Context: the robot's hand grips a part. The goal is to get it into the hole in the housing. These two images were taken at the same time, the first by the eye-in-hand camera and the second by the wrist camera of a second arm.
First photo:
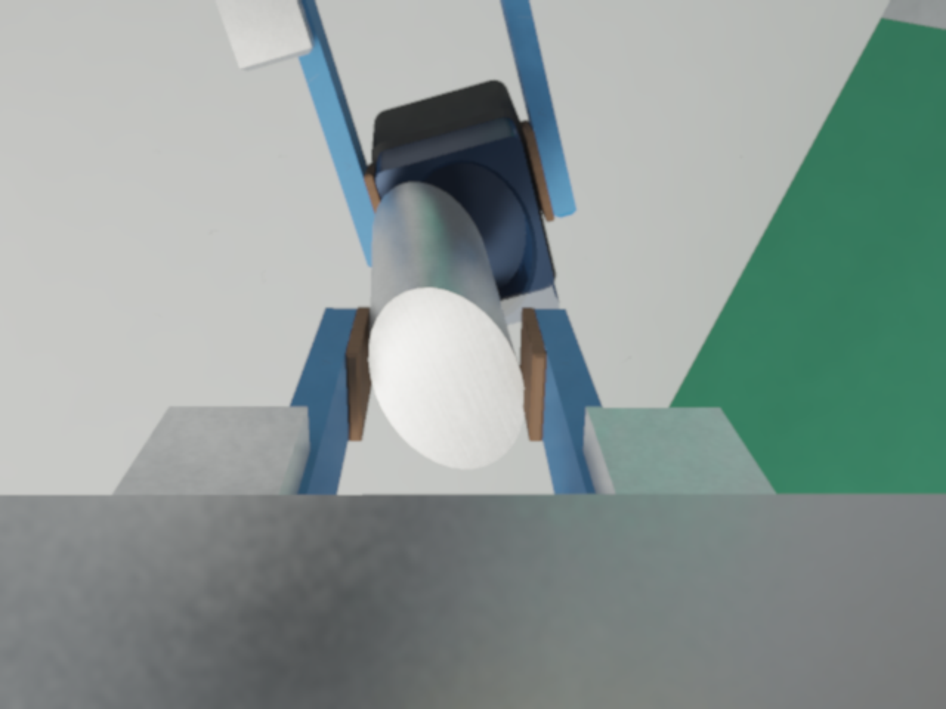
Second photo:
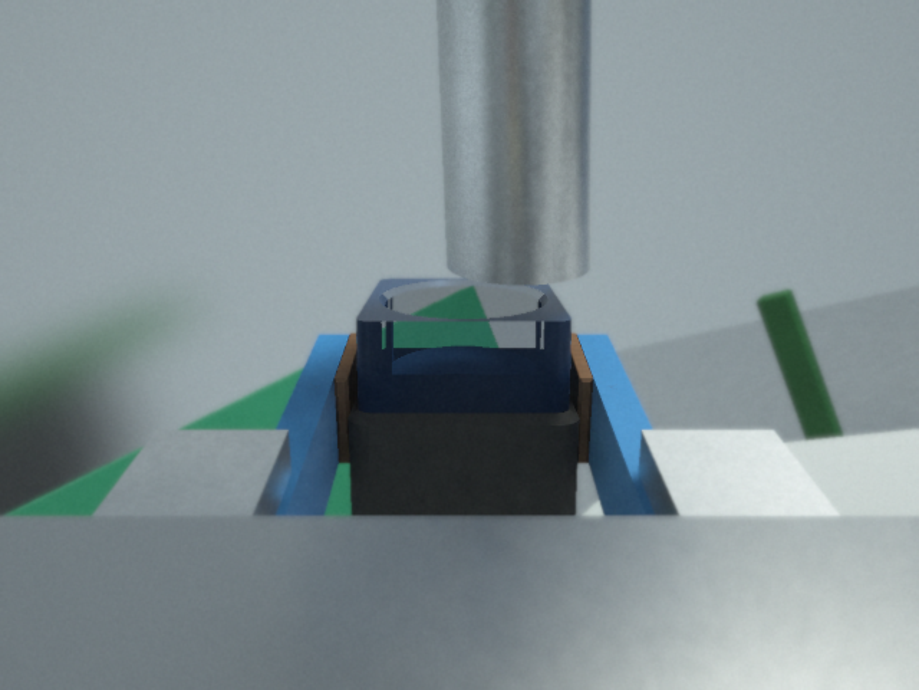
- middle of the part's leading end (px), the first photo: (431,258)
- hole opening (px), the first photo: (472,246)
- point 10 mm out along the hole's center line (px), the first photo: (475,265)
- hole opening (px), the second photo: (463,296)
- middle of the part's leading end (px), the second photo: (516,264)
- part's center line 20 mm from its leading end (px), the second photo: (514,137)
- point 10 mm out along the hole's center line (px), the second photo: (463,236)
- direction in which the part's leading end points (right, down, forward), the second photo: [0.04, 0.96, 0.27]
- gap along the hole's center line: 5.7 mm
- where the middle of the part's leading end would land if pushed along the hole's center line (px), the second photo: (516,299)
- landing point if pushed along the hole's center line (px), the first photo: (430,247)

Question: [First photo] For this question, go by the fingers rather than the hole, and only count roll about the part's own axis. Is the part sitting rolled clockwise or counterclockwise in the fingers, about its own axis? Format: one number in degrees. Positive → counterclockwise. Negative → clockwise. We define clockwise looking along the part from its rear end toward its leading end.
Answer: 22

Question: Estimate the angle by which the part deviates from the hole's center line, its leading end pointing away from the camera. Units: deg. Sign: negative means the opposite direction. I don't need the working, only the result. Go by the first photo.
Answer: 3

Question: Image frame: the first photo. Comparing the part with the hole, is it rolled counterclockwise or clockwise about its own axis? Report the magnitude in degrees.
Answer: 6 deg counterclockwise

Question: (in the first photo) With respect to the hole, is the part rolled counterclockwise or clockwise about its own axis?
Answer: counterclockwise
